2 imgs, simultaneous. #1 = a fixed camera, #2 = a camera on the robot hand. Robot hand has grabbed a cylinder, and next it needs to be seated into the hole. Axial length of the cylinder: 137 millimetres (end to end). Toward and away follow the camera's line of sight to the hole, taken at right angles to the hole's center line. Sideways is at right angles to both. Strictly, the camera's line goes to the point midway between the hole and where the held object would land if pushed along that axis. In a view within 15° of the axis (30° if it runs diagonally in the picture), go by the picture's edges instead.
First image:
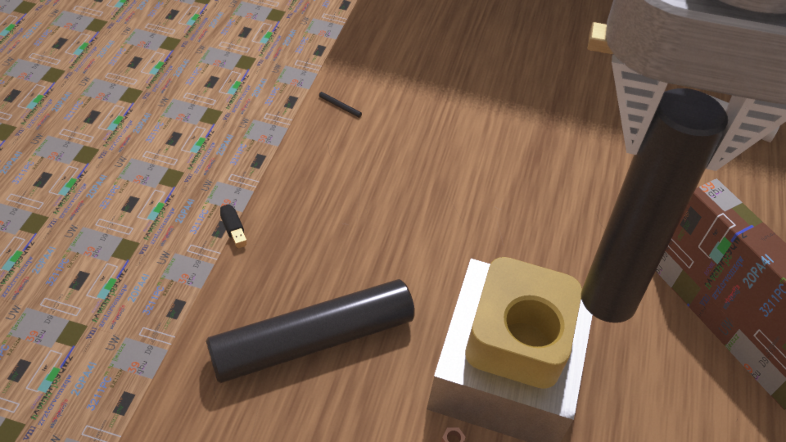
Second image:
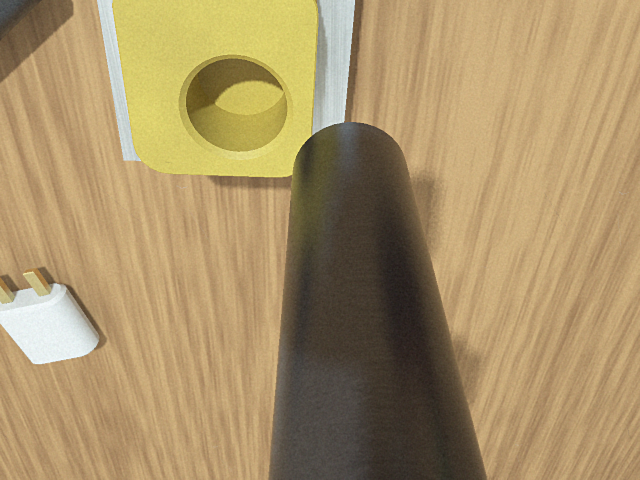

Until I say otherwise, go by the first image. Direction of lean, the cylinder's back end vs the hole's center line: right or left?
Left
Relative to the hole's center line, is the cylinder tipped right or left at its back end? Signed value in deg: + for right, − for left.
-2
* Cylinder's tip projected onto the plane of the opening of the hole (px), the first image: (590, 335)
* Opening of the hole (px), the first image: (534, 321)
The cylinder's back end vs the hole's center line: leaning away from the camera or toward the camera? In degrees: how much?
Away, 3°
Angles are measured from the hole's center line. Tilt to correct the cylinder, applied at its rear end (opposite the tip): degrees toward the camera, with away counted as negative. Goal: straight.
3°
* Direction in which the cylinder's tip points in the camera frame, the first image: [-0.05, 0.67, 0.74]
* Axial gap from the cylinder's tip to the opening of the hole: 37.4 mm
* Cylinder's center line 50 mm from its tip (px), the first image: (633, 242)
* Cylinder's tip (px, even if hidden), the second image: (349, 172)
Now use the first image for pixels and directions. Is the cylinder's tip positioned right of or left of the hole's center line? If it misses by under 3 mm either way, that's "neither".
Right
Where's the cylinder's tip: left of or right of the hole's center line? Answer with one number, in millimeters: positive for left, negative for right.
-32.6
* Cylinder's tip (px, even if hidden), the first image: (608, 301)
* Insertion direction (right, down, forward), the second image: [-0.03, -0.62, 0.79]
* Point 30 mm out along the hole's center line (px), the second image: (227, 158)
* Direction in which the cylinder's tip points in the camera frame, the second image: [0.00, -0.57, 0.82]
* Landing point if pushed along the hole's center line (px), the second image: (341, 110)
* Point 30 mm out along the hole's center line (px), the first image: (545, 293)
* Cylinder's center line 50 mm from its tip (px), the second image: (359, 290)
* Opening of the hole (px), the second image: (236, 110)
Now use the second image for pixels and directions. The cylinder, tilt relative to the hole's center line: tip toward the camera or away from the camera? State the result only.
Away
